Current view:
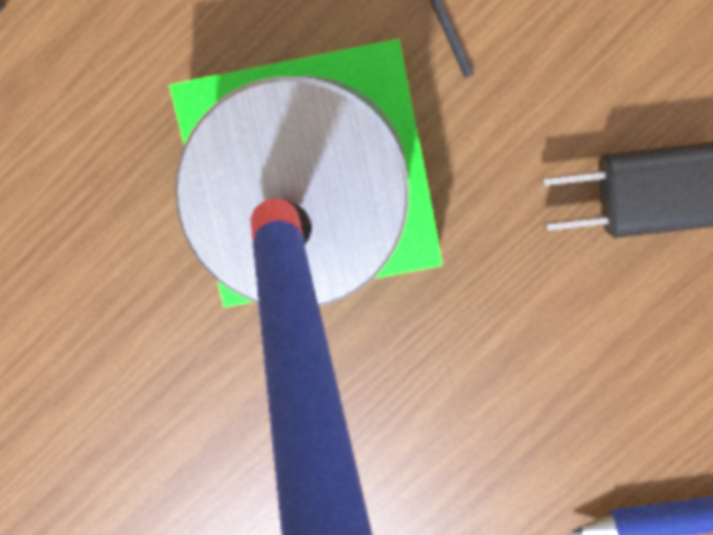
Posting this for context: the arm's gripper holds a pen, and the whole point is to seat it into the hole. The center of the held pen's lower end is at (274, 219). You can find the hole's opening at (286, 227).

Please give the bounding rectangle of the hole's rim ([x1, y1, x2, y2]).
[261, 202, 312, 252]
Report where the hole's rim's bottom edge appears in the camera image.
(287, 252)
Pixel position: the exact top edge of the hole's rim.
(286, 201)
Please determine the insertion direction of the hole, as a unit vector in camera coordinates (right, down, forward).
[-0.01, -0.20, 0.98]
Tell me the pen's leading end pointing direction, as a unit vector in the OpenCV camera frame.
[-0.20, -0.40, 0.89]
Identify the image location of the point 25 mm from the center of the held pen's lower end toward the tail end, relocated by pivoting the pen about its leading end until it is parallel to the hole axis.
(255, 241)
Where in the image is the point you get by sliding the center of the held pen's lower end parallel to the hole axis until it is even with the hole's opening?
(277, 215)
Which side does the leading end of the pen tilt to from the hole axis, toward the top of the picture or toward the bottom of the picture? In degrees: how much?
12° up
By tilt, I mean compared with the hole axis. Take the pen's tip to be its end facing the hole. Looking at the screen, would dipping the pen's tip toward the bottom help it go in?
Yes
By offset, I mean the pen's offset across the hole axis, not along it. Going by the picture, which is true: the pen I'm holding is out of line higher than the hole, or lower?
higher
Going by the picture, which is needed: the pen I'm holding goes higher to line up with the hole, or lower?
lower
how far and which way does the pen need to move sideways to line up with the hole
1.9 mm right
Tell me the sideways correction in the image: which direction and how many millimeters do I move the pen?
Right, 1.9 mm
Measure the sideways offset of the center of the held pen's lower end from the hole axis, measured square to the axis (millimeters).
3.3
